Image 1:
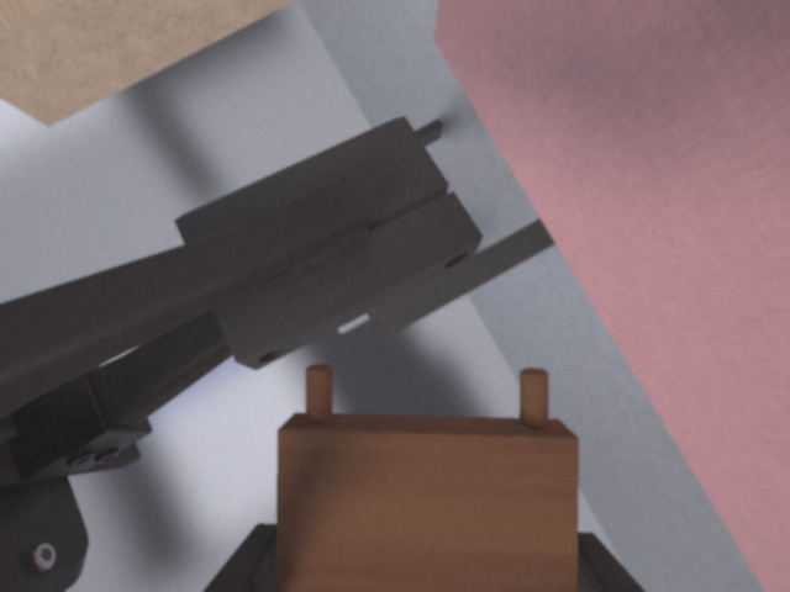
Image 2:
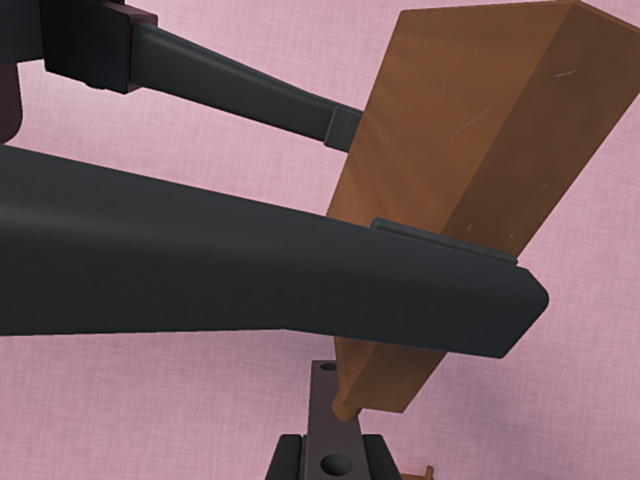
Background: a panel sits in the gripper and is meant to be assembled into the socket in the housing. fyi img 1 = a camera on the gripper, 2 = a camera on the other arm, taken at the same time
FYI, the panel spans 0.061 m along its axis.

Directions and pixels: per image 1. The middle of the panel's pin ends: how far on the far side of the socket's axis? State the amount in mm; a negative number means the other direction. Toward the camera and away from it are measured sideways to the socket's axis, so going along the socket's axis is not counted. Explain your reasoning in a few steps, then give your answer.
Image 1: leading end at (425, 367), socket at (367, 306)
Image 2: leading end at (334, 329), socket at (332, 403)
Let g be the gap along the axis, d the offset away from image 1's camera, and s the offset to the right in image 1
s ≈ 3.7 mm
In image 1 it looks 14.3 mm out along the axis: 0.96 g + 0.26 d - 0.01 s = 14.3
In image 2 it looks 0.4 mm across the axis (right is positive): 0.99 d - 0.14 s = 0.4
Solving: g = 14.7 mm, d = 0.9 mm
Final answer: 0.9
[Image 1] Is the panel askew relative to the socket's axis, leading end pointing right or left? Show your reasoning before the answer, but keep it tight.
Leading end at (425, 367)
30 mm back along its center line: (423, 536)
If it were straight, that would be at (518, 534)
The difference has a component of 87.5 px left
At about 5.99 px/mm, that's 87.5 / 5.99 = 14.6 mm
Its rear end leans asin(14.6 / 30) = 29° that way, so its leading end points right
Final answer: right
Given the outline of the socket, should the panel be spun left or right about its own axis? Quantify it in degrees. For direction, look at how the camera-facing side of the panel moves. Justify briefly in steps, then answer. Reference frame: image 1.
Across its leading end, its midline runs from (306, 365) to (547, 369)
Matched to the socket, that would run from (303, 368) to (541, 366)
So it's rolled about 8° left
Final answer: 8 degrees right
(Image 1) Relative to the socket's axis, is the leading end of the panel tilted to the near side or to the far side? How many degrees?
17 degrees to the near side
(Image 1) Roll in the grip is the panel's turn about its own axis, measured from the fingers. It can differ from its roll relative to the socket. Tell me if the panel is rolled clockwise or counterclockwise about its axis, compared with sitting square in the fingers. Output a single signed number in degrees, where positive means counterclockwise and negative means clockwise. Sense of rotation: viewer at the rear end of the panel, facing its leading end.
1
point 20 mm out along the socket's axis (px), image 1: (421, 405)
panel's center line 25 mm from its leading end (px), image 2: (378, 235)
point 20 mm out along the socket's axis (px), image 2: (332, 309)
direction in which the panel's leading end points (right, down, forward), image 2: [-0.30, 0.81, 0.50]
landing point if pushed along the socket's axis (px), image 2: (334, 394)
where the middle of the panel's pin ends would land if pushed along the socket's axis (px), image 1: (386, 297)
